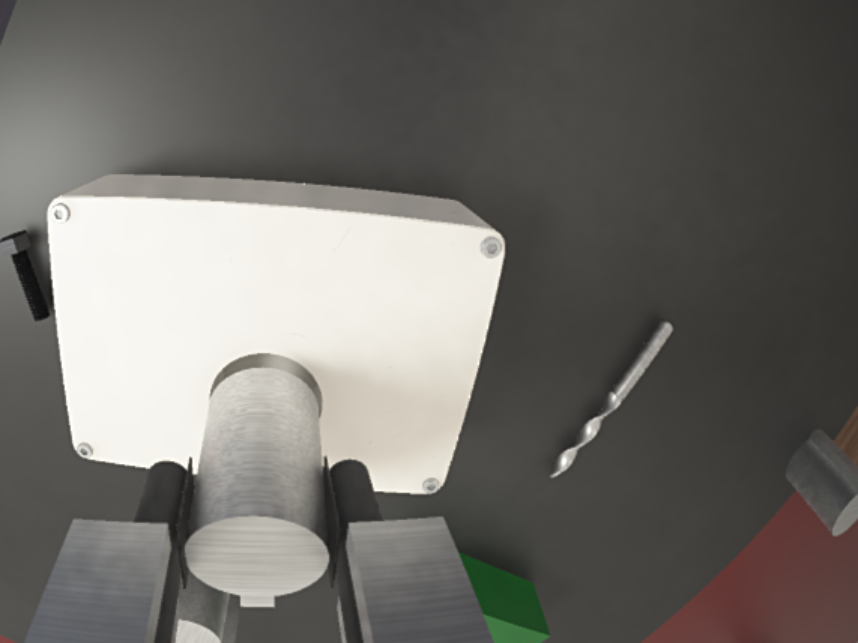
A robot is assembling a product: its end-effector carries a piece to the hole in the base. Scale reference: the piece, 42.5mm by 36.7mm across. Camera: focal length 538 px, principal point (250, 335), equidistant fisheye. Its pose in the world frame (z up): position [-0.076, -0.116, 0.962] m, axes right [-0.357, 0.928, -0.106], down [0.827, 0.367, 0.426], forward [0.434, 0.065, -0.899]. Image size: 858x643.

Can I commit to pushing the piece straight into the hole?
No. Swing the piece's back end 4° to the left and 6° toward the viewer, pivoting on its leading end. Twist it 4° clockwise, as seen from its back end. Then push it straight in.
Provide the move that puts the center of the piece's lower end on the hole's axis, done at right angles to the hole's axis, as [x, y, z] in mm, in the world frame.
[0.0, 0.3, 0.0]
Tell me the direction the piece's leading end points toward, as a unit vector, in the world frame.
[-0.08, -0.09, -0.99]
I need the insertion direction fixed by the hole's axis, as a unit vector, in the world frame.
[0.00, 0.00, -1.00]
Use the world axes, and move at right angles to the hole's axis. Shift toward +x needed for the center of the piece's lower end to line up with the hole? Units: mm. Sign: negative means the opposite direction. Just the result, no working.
0
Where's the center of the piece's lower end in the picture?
(263, 412)
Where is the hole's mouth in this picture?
(265, 403)
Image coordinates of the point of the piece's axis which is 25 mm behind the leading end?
(260, 465)
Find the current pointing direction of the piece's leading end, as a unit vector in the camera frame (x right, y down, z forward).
[0.05, -0.52, 0.85]
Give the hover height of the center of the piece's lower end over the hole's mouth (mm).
6
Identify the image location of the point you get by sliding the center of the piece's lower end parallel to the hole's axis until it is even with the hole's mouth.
(264, 403)
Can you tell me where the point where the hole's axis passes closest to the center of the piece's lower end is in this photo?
(264, 413)
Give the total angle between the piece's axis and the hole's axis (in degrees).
7
